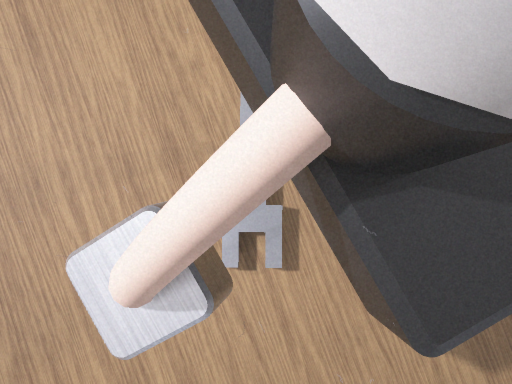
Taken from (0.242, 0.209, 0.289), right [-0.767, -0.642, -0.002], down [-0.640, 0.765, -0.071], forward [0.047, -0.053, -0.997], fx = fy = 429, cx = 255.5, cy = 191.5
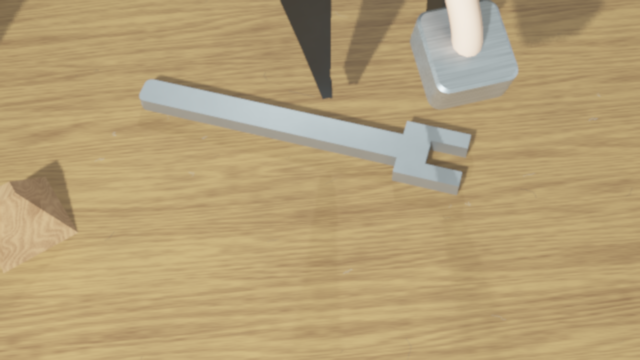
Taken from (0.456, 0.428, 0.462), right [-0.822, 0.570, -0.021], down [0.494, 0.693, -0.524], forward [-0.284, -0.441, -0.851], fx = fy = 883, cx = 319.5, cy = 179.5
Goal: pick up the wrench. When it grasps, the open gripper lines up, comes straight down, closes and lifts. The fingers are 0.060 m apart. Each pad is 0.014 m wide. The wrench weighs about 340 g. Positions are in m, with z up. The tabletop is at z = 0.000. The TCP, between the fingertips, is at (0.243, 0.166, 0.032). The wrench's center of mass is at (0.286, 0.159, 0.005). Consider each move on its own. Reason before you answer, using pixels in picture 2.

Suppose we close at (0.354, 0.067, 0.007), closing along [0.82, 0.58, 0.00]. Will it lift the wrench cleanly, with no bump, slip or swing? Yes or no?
Open fingertips: (127, 120) and (168, 51)
Their height above the table: 0.007 m
Way in: clear.
The fingers overlap it by 0.003 m from their tips.
Width at the pads: 0.017 m
Once gripped, the pads press on it head-on.
Weight: about 340 g
Center of mass: (313, 131), 0.112 m horizontally from the middle of where it's gripped
That's more twist than the pads can resist.
Answer: No

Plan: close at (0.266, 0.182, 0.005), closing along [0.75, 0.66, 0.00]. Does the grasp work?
Open fingertips: (350, 180) and (371, 102)
Their height above the table: 0.005 m
Way in: clear.
The fingers overlap it by 0.006 m from their tips.
Width at the pads: 0.017 m
Once gripped, the pads press on it head-on.
Weight: about 340 g
Center of mass: (313, 131), 0.031 m horizontally from the middle of where it's gripped
The pads can hold that.
Answer: Yes.
